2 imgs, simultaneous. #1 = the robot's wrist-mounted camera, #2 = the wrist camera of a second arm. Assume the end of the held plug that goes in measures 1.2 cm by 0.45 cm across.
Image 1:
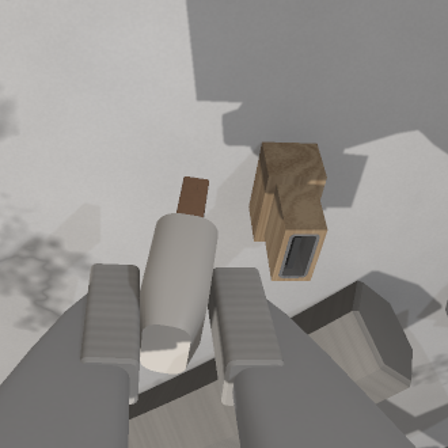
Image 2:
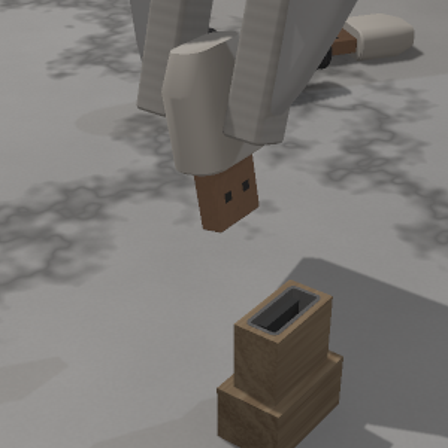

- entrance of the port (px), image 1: [298, 256]
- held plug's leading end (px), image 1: [193, 201]
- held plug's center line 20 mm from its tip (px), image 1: [177, 288]
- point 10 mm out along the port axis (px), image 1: [306, 295]
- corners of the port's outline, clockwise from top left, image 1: [293, 236], [317, 236], [303, 275], [281, 275]
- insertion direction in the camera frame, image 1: [0.01, -0.58, 0.82]
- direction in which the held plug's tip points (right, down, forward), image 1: [0.19, -0.56, 0.80]
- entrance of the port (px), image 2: [284, 309]
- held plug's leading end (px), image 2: [231, 218]
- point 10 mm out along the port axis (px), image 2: [286, 257]
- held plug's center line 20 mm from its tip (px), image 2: [215, 112]
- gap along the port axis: 1.5 mm
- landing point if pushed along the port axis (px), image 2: [231, 225]
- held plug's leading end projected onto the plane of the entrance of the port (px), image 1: [193, 195]

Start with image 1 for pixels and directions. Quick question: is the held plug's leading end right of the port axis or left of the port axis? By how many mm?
18.2 mm left

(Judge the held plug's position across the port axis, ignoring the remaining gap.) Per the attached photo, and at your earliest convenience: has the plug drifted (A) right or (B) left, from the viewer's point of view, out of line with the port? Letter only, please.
B

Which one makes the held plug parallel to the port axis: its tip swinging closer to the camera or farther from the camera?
closer

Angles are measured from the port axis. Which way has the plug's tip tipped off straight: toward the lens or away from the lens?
Away from the lens, by 2.4°.

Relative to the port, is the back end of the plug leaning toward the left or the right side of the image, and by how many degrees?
Toward the left side, 9.8 degrees

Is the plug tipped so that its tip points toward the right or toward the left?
Its tip points toward the right.

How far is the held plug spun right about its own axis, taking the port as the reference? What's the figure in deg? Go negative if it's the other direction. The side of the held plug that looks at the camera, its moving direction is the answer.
0.0

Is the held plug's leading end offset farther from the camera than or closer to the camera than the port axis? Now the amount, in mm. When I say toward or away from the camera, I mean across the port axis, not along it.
21.8 mm closer

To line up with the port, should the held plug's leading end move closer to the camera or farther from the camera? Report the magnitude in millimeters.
21.8 mm farther
